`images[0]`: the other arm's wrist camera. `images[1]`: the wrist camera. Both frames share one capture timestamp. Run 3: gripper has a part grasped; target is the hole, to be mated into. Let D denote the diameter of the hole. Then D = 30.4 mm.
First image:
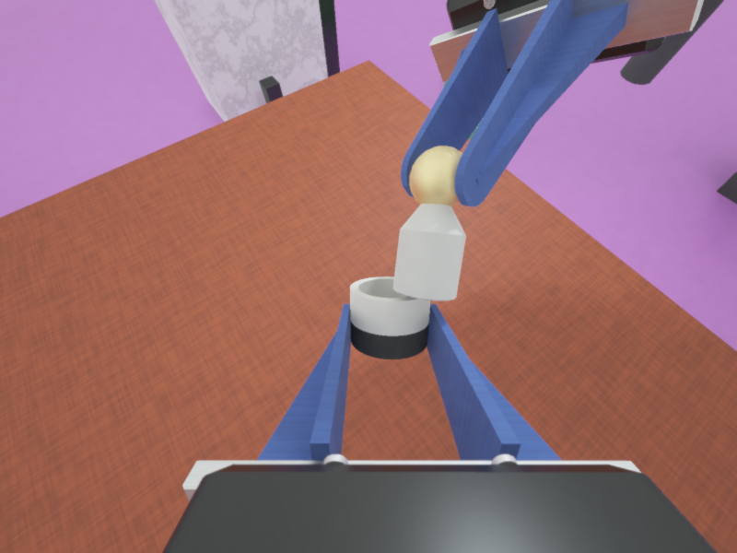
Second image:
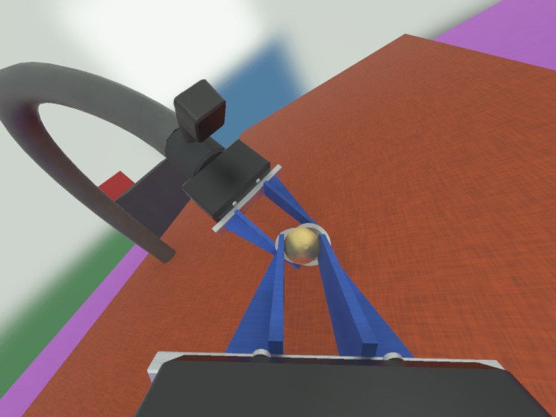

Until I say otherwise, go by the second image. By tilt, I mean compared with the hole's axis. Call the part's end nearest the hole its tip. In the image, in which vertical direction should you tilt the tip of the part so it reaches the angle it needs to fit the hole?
Down

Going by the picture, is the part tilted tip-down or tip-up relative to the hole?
tip-up

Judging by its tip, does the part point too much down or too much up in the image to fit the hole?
up

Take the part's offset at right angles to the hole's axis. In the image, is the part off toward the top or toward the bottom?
Bottom

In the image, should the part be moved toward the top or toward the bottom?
Top

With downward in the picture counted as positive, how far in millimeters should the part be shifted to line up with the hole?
-1.1 mm

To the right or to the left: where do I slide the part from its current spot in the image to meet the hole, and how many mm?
To the right, 18.9 mm

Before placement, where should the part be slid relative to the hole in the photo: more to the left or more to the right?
It should be slid more to the right.
